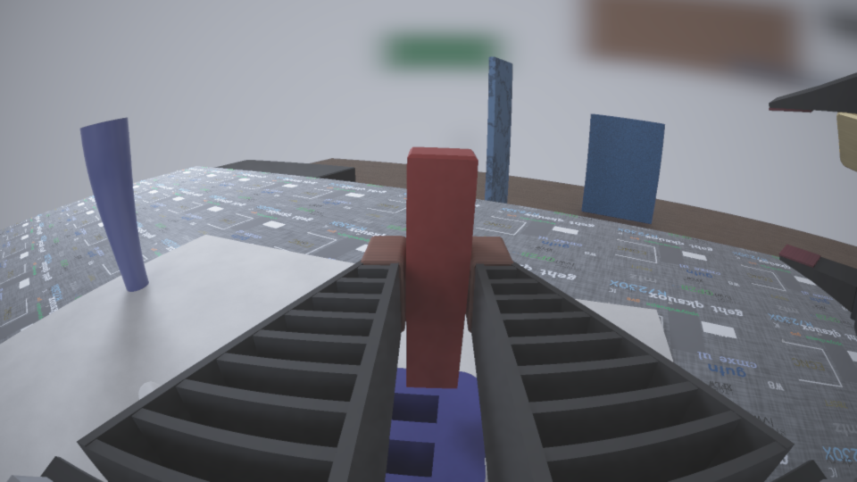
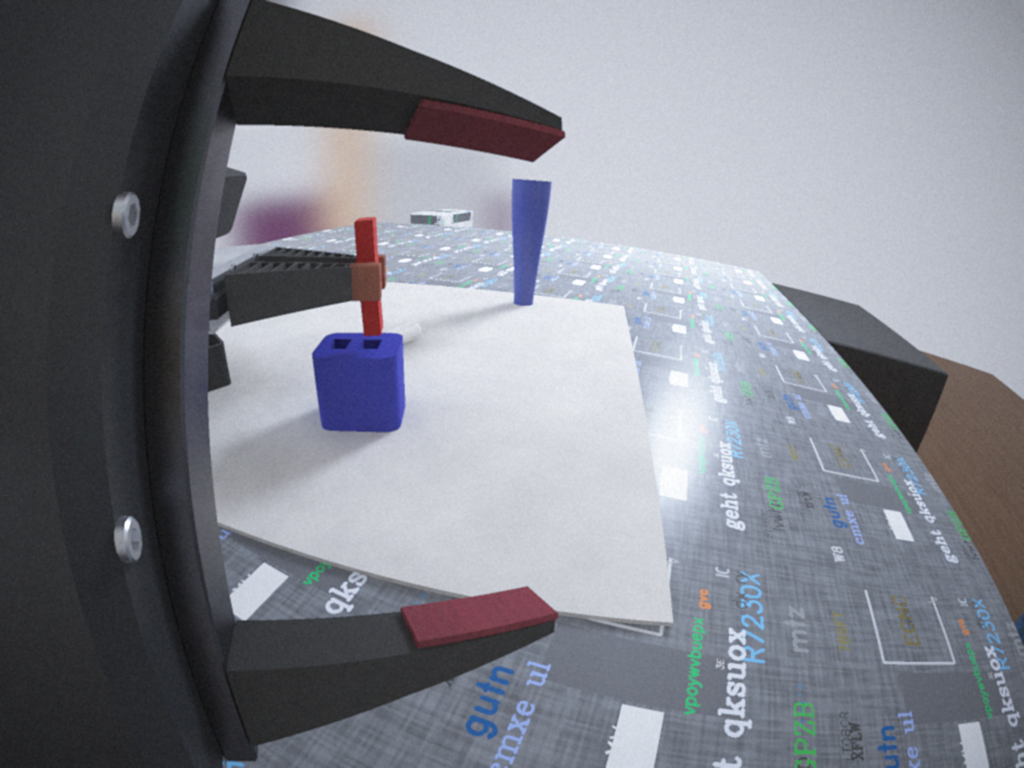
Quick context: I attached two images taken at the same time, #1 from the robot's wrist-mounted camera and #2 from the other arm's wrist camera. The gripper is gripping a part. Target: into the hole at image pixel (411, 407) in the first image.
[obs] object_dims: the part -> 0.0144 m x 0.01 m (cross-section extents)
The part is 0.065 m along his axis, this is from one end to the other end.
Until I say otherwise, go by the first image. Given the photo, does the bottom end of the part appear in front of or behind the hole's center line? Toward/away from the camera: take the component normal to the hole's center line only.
behind
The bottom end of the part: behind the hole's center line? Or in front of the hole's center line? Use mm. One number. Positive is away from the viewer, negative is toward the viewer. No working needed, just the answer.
+3
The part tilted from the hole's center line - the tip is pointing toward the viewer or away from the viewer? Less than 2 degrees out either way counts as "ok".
away
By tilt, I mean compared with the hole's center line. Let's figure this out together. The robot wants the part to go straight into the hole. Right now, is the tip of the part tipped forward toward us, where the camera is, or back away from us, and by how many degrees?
Back away from us, 2.7 degrees.
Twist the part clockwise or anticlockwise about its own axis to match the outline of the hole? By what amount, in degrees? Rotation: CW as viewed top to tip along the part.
3.9 degrees clockwise
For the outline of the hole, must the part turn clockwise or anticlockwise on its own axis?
clockwise
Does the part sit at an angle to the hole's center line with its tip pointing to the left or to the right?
left
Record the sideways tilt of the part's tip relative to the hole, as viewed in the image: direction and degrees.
Left, 1.6°
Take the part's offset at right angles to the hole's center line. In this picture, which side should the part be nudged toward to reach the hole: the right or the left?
It should be nudged toward the left.
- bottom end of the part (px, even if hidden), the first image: (431, 377)
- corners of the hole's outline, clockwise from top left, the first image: (388, 392), (439, 395), (436, 423), (381, 419)
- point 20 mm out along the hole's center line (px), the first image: (409, 357)
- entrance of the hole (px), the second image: (370, 344)
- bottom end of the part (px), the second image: (374, 331)
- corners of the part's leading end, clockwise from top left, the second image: (368, 328), (382, 327), (380, 335), (365, 336)
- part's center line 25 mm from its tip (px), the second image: (370, 289)
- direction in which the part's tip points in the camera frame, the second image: [-0.02, 0.88, 0.47]
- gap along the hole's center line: 10 mm
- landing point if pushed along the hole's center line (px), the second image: (374, 347)
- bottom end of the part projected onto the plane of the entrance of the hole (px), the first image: (431, 399)
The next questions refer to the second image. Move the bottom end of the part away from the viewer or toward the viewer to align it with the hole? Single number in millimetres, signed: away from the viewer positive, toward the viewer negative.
+6
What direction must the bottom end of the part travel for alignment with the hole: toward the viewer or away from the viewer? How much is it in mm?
6 mm away
